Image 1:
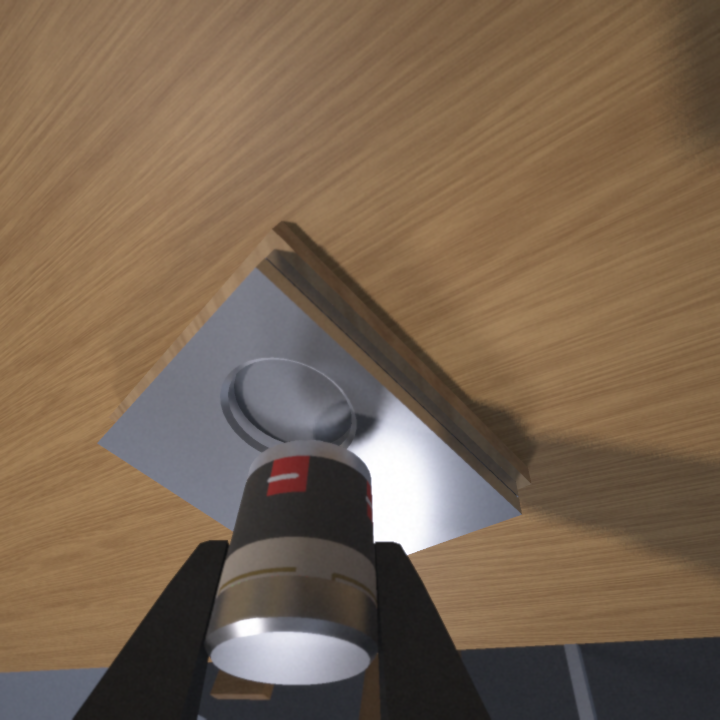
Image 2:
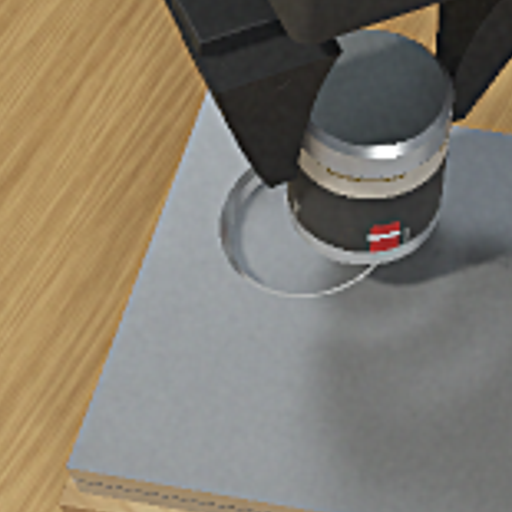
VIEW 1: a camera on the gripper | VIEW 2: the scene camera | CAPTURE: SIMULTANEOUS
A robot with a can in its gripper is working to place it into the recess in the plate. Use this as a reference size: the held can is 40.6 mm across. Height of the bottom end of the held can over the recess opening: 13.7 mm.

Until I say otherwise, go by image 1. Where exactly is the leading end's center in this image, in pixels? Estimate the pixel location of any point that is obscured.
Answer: (311, 476)
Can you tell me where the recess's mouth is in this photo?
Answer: (287, 415)
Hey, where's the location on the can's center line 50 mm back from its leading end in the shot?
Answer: (292, 655)
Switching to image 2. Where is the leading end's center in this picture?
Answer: (363, 204)
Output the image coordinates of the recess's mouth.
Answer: (309, 218)
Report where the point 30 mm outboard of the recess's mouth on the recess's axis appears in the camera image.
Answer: (292, 158)
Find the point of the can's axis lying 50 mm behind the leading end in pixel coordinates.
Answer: (372, 90)
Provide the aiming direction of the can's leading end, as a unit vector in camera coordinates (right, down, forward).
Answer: [-0.14, 0.64, 0.75]
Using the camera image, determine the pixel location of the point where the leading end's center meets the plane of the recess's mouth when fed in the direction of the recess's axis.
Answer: (370, 230)
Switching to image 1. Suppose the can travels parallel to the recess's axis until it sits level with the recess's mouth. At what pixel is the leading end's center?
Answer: (321, 446)
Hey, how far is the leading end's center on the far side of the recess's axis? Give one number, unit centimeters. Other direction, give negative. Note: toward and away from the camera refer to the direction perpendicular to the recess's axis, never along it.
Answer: 0.8
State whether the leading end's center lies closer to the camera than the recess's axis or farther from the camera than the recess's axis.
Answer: Farther
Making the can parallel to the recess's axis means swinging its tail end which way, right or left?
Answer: Left
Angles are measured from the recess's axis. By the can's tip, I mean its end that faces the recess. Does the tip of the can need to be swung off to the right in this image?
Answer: Yes.
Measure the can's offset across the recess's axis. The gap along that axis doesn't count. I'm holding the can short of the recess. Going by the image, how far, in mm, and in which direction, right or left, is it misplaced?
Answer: 15 mm, right
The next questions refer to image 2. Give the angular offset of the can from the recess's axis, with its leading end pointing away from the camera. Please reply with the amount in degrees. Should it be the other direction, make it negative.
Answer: 0
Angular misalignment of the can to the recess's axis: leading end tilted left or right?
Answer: Left
